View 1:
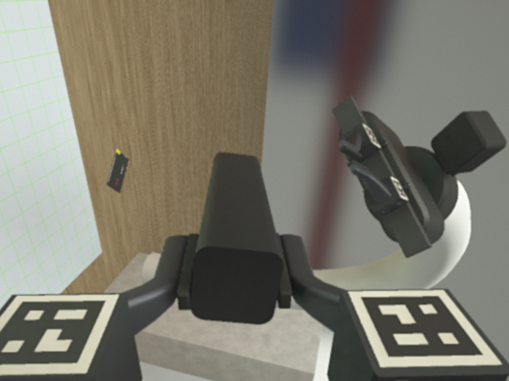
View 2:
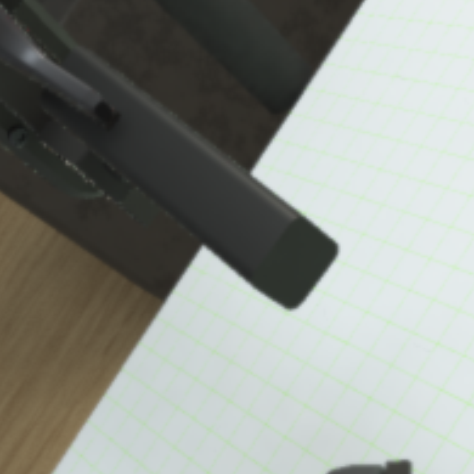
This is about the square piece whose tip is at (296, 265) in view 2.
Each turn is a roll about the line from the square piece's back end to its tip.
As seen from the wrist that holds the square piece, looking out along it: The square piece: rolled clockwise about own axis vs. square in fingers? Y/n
yes
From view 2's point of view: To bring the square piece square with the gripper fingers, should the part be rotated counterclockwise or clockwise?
clockwise
